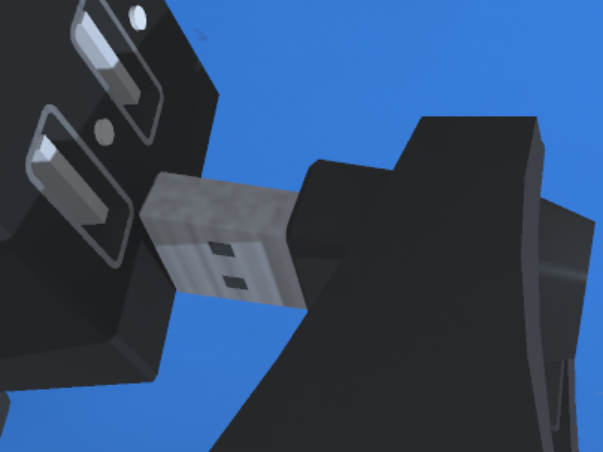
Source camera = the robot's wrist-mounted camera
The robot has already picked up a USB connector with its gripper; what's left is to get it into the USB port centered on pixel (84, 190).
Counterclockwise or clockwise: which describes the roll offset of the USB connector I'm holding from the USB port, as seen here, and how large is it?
Clockwise, 2°.
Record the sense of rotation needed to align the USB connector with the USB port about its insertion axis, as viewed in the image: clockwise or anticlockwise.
anticlockwise
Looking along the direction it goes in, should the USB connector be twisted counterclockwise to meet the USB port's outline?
Yes.
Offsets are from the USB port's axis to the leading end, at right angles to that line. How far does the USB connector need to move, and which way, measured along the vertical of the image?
3.7 mm toward the top
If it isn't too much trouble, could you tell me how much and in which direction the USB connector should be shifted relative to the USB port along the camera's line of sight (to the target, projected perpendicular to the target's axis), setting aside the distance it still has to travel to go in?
9.9 mm toward the camera
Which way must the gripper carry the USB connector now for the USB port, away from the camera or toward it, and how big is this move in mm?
Toward the camera, 9.9 mm.
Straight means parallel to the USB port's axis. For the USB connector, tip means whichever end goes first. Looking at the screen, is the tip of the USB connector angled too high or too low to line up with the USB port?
Too high
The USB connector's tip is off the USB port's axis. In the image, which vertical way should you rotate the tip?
Down
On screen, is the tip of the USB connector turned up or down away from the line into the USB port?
up
